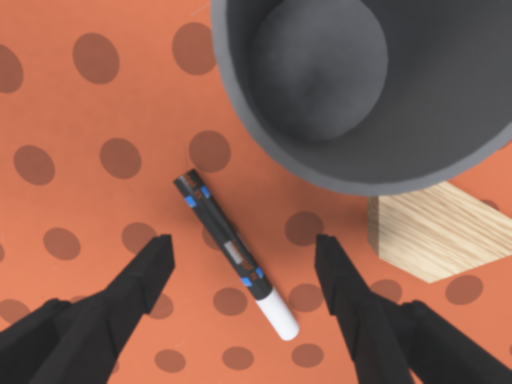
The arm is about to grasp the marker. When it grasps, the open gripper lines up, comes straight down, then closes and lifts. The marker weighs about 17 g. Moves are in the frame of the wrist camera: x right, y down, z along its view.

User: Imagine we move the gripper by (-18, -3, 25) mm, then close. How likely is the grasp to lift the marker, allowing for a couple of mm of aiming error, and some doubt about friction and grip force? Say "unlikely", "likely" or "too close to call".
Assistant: unlikely

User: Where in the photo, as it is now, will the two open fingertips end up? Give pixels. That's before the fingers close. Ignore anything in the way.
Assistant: (158, 236) and (276, 236)

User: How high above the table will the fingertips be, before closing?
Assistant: 21 mm
